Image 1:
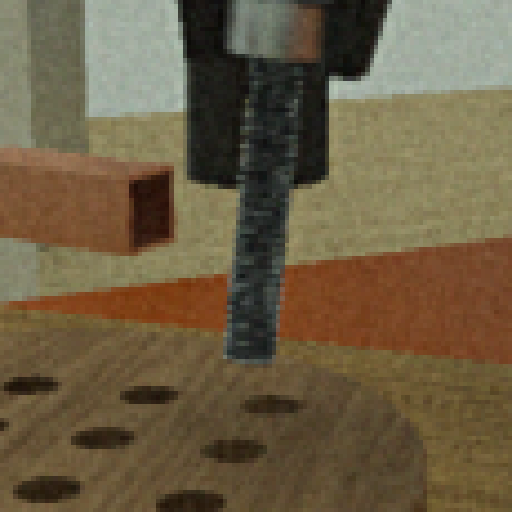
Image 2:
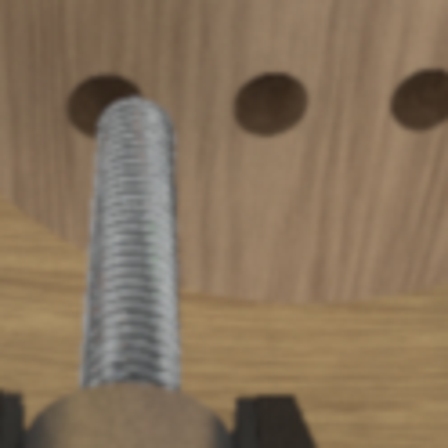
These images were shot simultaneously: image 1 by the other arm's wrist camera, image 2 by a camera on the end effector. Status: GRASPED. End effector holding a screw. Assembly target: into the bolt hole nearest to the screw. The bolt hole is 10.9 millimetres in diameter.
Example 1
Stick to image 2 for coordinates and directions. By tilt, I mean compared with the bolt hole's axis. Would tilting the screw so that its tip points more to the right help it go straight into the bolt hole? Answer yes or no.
no

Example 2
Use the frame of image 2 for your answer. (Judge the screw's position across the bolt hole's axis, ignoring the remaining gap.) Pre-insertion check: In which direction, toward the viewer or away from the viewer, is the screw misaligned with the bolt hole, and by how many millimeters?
Toward the viewer, 2 mm

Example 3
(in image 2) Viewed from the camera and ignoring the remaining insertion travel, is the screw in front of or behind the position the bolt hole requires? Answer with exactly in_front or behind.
in_front

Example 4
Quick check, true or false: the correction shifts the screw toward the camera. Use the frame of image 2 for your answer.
False

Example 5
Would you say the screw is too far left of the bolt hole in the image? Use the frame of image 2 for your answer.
No
